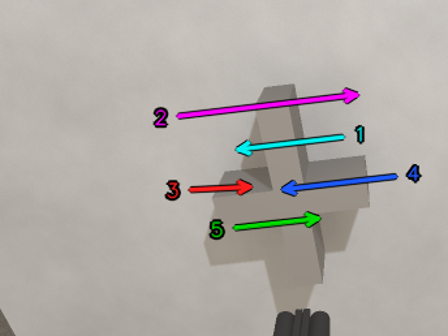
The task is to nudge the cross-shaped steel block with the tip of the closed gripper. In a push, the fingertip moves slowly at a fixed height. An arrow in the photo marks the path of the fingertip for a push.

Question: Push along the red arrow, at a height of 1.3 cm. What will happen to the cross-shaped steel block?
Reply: It slides along with almost no turn.
